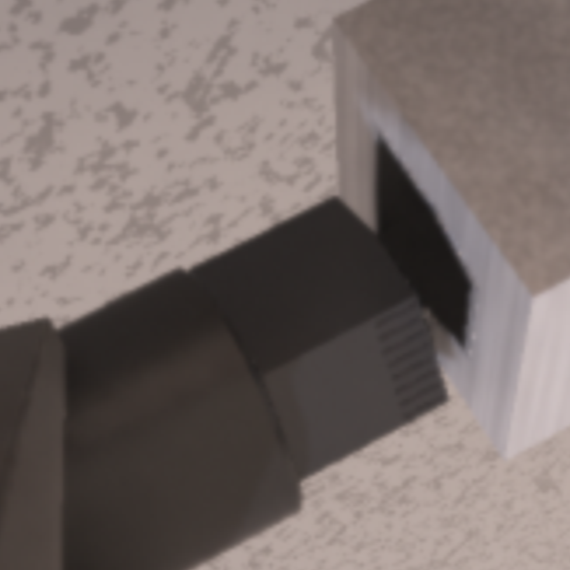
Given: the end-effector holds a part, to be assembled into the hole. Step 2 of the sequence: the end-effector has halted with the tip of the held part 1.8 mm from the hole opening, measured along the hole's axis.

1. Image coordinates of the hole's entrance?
(421, 249)
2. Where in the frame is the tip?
(396, 307)
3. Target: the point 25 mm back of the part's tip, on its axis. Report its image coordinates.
(110, 457)
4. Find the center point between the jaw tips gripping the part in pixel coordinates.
(32, 463)
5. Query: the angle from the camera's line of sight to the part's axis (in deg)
77°
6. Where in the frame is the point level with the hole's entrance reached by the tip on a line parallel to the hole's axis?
(416, 296)
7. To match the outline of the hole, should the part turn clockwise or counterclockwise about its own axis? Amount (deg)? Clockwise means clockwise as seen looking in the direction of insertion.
Clockwise, 27°
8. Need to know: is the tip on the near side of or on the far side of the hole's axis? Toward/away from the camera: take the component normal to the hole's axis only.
Far side
